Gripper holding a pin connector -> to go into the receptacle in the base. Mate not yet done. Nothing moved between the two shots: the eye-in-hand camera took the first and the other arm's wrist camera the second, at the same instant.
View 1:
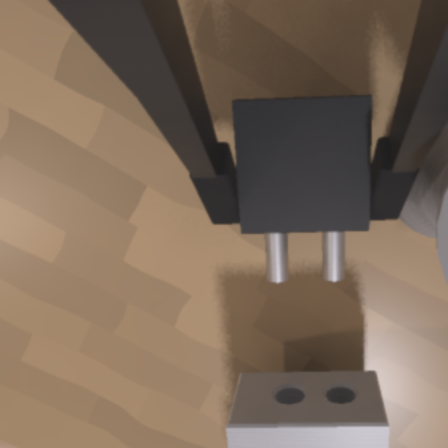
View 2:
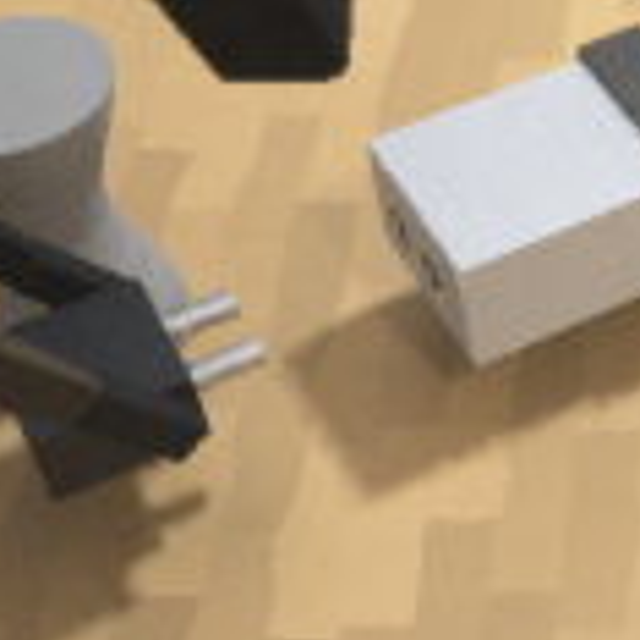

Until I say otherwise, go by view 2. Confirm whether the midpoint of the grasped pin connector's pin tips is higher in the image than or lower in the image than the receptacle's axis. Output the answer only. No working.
lower
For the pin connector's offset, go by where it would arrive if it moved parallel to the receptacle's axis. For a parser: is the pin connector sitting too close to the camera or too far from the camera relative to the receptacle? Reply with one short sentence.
It is too close to the camera.
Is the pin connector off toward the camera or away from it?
toward
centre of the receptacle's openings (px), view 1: (315, 393)
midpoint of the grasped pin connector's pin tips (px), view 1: (305, 278)
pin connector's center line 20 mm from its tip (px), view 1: (303, 184)
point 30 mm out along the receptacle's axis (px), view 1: (311, 274)
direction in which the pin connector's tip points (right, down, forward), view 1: [0.03, 0.94, 0.34]
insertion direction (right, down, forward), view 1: [0.05, 0.94, 0.35]
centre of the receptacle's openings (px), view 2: (415, 251)
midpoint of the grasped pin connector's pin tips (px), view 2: (247, 325)
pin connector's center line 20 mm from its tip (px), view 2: (122, 376)
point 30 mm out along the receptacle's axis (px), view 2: (239, 323)
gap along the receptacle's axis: 29 mm
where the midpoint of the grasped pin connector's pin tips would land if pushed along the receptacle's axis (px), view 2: (418, 255)
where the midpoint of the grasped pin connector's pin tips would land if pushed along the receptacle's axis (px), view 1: (310, 393)
